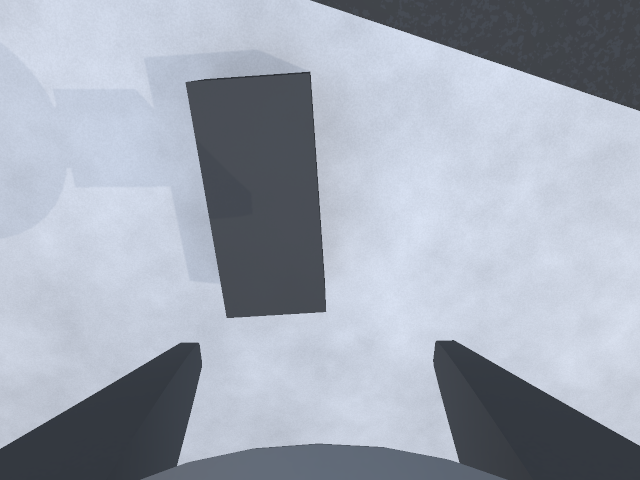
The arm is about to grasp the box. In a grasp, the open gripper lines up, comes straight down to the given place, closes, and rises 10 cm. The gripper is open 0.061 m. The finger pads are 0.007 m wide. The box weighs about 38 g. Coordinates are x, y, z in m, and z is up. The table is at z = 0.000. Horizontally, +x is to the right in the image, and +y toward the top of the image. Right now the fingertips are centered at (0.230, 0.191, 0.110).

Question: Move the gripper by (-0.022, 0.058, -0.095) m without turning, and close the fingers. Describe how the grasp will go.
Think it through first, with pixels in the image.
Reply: Open fingertips: (189, 93) and (337, 92)
Their height above the table: 0.015 m
Way in: clear.
The fingers overlap it by 0.017 m from their tips.
Width at the pads: 0.046 m
Once gripped, the pads press on it head-on.
Weight: about 38 g
Center of mass: (267, 198), 0.045 m horizontally from the middle of where it's gripped
The pads can hold that.
Answer: It's held firmly, and lifts cleanly.

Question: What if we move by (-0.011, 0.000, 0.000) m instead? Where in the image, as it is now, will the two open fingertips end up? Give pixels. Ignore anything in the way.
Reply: (158, 353) and (391, 351)

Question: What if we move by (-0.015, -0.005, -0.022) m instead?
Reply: (172, 320) and (368, 319)

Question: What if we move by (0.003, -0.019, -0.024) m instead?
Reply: (233, 354) and (417, 352)

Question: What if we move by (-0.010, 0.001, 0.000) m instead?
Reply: (160, 350) and (395, 348)

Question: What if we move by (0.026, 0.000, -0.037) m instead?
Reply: (304, 284) and (482, 283)

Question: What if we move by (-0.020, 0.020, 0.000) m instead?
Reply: (111, 286) and (362, 284)
